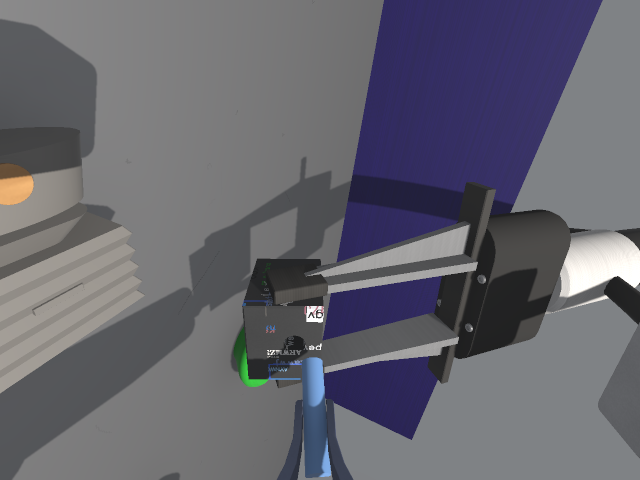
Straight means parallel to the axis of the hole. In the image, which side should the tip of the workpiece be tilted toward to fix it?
Right

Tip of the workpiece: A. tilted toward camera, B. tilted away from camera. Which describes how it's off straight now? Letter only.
A

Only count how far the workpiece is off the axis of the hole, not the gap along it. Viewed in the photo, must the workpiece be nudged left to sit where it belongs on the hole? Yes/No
Yes

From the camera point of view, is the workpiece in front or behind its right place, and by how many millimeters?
Behind, 1 mm

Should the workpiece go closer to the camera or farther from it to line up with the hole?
Closer
